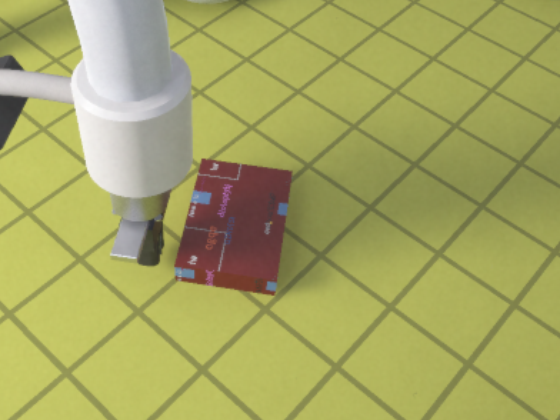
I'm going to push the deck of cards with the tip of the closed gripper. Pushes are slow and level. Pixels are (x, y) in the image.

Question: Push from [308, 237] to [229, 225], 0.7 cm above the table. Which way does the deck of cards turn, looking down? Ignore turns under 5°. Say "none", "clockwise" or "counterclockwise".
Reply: none
